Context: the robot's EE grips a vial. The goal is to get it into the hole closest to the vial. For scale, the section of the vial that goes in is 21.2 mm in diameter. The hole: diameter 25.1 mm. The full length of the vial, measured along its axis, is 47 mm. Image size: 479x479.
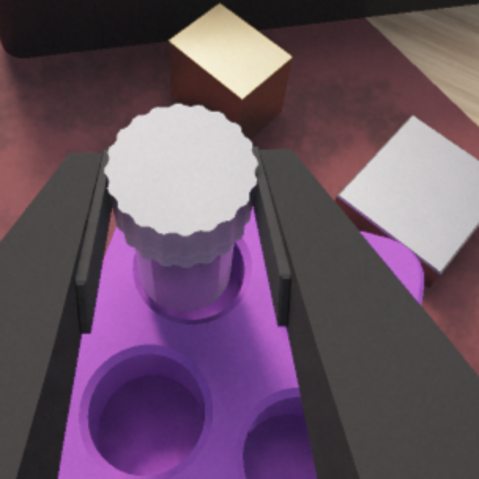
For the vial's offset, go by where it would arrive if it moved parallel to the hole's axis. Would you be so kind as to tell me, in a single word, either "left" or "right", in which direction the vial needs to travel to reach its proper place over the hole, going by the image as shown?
right
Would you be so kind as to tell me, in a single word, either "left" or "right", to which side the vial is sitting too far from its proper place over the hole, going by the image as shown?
left
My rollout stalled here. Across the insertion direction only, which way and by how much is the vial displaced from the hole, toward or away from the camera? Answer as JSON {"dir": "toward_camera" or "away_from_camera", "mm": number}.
{"dir": "toward_camera", "mm": 1.8}
